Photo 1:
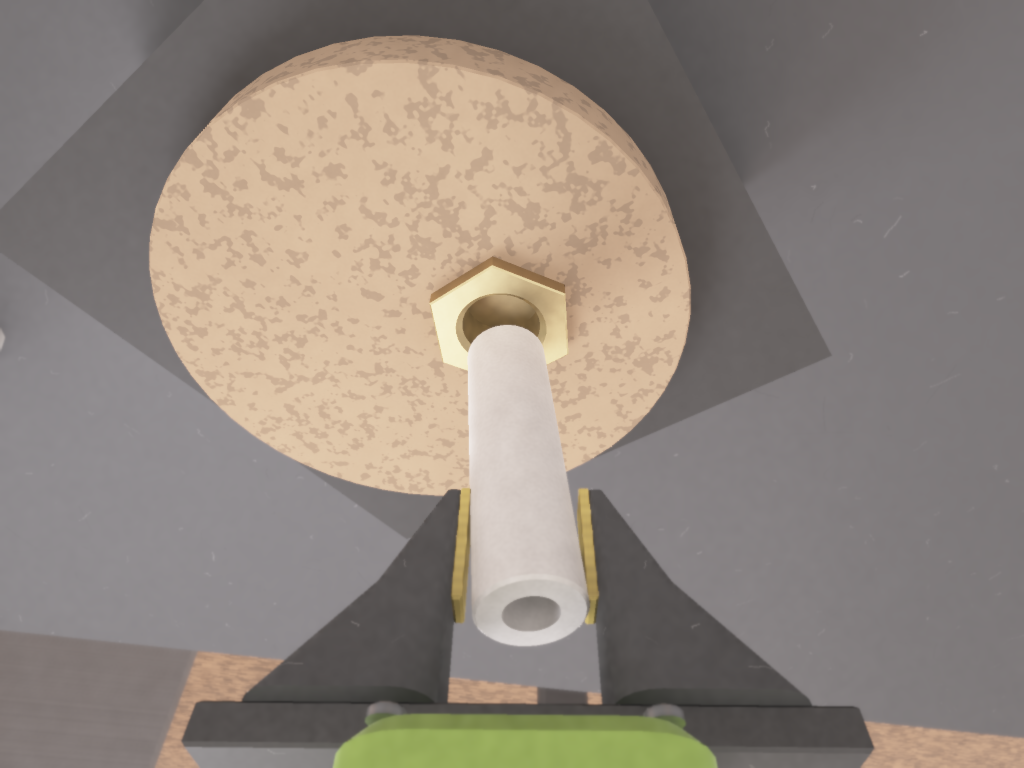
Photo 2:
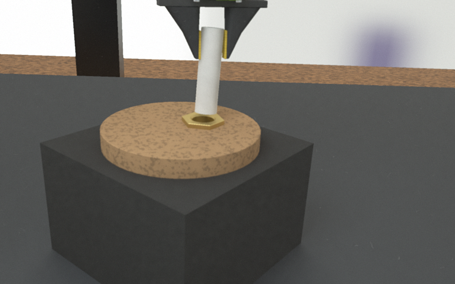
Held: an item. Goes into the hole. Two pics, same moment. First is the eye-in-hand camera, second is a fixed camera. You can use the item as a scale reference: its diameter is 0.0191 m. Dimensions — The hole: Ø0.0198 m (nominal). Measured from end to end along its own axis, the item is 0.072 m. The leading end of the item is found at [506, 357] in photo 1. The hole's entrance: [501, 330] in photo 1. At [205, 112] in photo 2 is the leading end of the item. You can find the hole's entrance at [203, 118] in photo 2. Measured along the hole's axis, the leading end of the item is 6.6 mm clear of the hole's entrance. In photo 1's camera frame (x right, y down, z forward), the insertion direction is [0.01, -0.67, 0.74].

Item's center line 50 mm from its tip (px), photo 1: [521, 509]
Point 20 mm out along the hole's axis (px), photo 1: [498, 384]
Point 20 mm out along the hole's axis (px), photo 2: [203, 96]
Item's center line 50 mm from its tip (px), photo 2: [210, 54]
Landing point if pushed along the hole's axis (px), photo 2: [205, 119]
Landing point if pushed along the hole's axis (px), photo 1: [506, 340]
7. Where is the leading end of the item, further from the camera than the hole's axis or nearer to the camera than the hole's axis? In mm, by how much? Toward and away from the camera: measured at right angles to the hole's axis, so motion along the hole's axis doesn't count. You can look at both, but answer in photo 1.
Further, 3 mm
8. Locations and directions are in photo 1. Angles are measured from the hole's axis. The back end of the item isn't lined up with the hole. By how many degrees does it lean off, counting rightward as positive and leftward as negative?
+4°
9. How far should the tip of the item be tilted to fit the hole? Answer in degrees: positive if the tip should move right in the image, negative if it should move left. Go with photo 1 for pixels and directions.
+4°
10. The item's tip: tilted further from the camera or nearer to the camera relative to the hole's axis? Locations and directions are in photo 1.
Further
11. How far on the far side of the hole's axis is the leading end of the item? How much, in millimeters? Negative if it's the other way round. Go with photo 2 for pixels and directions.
-3
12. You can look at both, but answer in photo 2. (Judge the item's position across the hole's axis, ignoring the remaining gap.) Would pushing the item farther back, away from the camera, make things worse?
No
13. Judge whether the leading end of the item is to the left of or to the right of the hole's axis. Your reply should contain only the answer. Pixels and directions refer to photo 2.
Right
